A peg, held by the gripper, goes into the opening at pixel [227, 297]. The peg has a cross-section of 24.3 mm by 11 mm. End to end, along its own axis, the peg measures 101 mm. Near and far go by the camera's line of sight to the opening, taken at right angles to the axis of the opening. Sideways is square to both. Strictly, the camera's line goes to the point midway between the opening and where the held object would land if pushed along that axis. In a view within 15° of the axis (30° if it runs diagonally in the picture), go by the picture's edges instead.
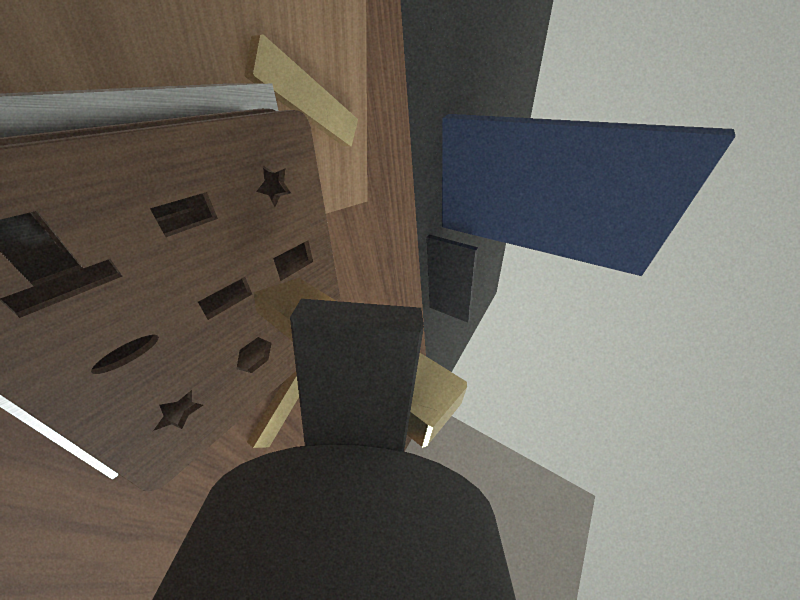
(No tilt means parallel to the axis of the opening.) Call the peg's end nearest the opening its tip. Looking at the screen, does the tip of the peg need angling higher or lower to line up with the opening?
Lower
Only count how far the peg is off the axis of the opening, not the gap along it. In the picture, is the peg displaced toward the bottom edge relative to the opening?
No
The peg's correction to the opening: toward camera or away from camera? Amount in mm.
Toward camera, 7.4 mm.
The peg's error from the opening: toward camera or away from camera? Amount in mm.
Away from camera, 7.4 mm.
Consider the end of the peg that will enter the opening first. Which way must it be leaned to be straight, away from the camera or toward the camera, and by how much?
Toward the camera, 2°
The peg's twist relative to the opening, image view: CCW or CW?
CW
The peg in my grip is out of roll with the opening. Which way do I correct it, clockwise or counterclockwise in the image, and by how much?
Counterclockwise, by 10°.
